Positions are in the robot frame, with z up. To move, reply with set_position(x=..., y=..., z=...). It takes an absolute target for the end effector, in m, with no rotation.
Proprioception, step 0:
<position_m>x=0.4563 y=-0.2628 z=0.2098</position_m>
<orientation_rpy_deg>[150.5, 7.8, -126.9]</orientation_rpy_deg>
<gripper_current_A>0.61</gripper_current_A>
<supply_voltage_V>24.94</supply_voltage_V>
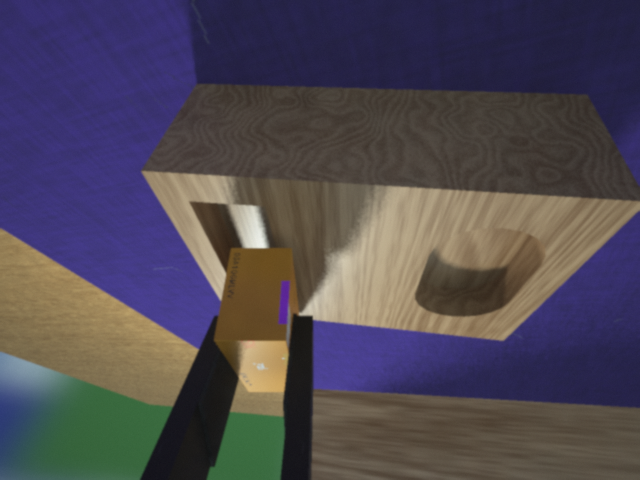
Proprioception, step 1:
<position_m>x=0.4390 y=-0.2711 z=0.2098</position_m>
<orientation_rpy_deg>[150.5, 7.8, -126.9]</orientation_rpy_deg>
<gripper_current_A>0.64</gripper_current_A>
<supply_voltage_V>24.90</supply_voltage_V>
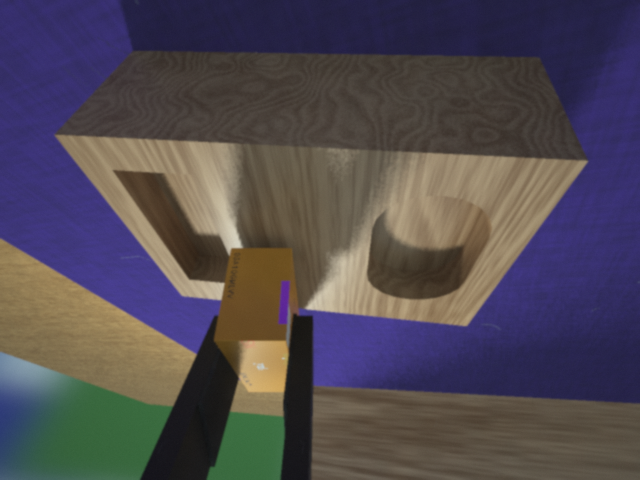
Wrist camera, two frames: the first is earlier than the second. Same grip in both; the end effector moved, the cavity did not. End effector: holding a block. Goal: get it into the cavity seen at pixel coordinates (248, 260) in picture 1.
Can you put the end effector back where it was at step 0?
set_position(x=0.4563, y=-0.2628, z=0.2098)
